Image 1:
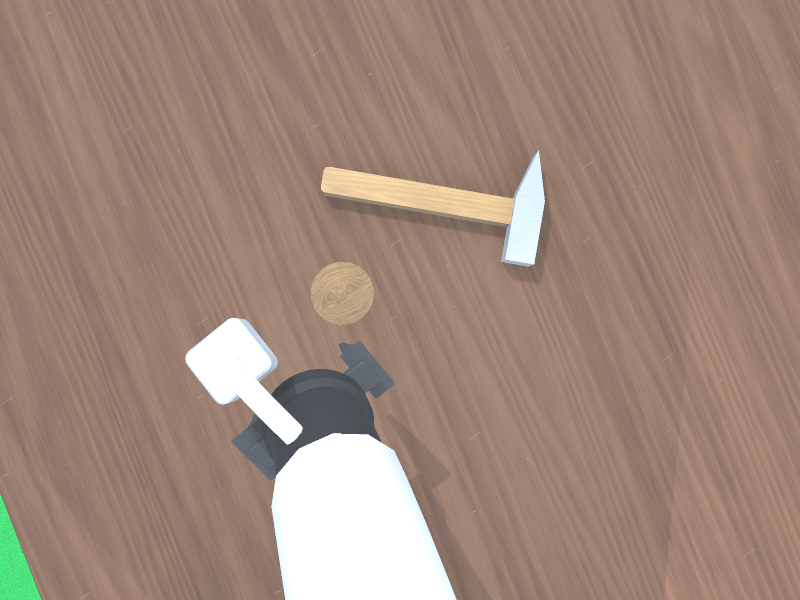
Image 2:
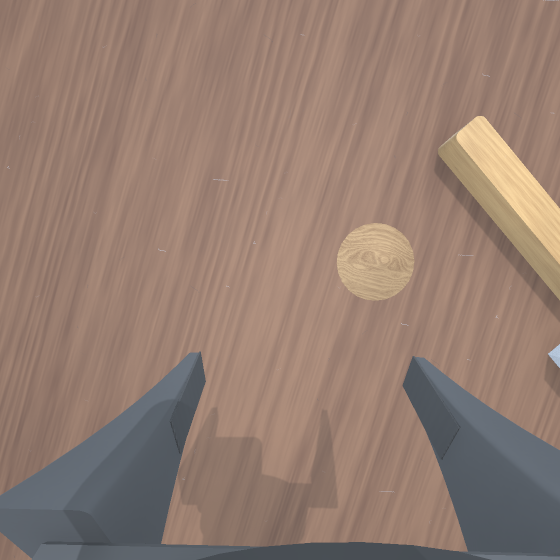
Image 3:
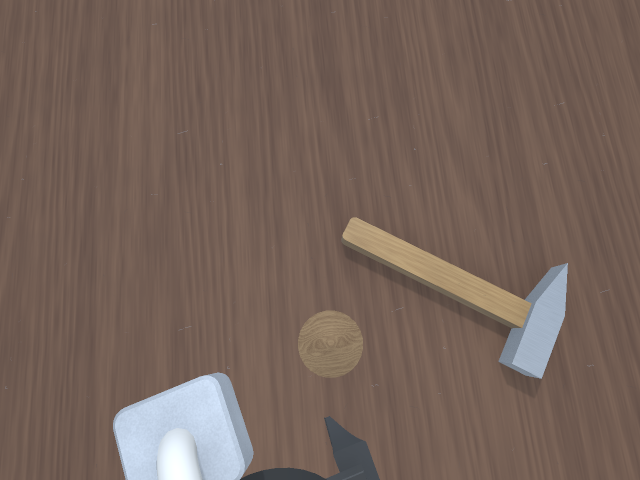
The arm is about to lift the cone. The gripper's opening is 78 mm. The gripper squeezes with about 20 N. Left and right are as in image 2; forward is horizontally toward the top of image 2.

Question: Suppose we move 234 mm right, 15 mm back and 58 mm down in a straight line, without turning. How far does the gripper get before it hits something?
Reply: All the way
